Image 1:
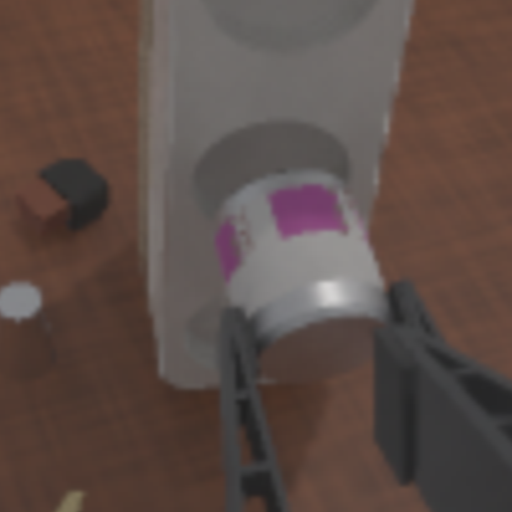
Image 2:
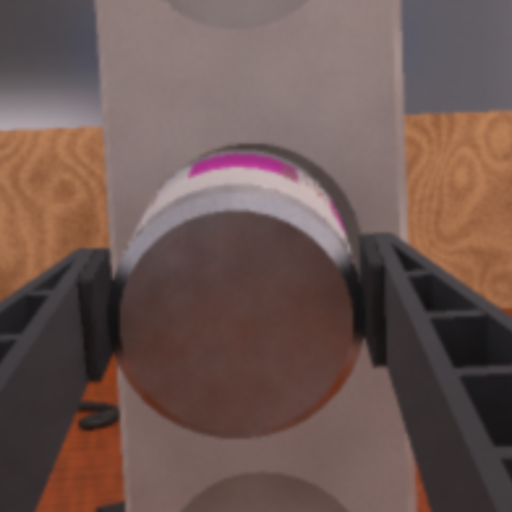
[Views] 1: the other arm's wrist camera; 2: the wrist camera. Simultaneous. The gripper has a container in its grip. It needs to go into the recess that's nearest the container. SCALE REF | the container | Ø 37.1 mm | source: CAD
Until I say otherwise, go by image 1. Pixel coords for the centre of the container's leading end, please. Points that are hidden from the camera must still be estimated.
(280, 208)
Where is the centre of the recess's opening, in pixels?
(271, 180)
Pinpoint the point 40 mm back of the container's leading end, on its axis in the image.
(321, 343)
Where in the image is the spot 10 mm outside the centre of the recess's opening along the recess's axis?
(277, 207)
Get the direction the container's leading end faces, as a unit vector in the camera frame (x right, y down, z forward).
[-0.20, -0.87, 0.45]
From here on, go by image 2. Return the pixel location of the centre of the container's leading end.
(242, 249)
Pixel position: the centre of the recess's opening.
(251, 254)
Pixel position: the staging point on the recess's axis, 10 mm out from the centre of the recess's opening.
(244, 260)
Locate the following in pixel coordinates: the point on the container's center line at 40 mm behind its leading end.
(236, 319)
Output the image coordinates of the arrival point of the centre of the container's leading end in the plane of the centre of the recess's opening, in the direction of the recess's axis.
(251, 243)
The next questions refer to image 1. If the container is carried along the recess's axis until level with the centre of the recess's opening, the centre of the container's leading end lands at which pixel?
(272, 174)
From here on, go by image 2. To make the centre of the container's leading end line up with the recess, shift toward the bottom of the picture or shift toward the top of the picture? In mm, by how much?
Down, 2 mm
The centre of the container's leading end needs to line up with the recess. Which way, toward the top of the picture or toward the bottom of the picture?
Down
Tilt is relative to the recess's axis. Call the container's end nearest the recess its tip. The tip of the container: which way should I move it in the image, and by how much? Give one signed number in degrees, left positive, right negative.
-7°
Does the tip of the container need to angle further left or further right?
Further right
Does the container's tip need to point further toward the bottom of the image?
Yes
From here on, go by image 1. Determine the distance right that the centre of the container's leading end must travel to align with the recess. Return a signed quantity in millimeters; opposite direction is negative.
-1
